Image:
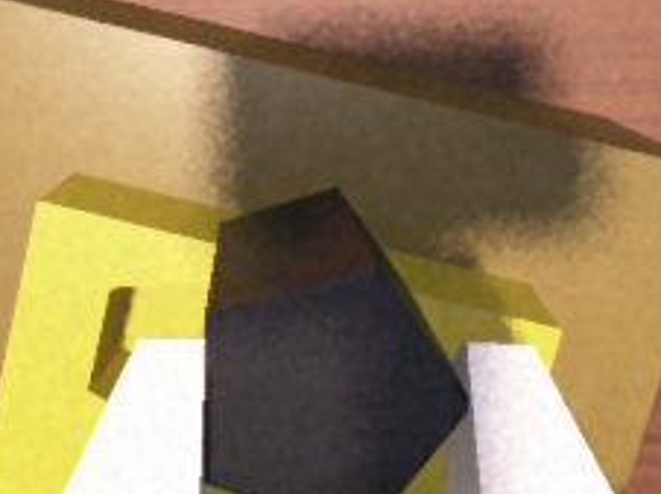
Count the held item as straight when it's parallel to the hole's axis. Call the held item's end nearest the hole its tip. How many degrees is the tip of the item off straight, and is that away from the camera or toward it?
2°, away from the camera
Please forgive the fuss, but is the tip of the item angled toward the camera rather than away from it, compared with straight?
No
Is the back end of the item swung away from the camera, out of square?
No
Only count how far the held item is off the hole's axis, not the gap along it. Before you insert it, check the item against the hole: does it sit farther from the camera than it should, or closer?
Closer
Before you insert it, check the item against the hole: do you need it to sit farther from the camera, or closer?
Farther
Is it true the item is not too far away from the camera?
Yes
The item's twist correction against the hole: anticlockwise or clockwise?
The twist correction is clockwise.
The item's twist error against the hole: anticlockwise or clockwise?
The twist error is anticlockwise.
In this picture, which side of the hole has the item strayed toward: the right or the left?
It has strayed toward the right.
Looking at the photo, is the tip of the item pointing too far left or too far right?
It's pointing too far left.
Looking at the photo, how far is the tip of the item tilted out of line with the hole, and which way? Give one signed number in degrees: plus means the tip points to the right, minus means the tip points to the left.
-3°
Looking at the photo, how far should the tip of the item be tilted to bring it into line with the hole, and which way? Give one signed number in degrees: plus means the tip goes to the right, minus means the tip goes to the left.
3°
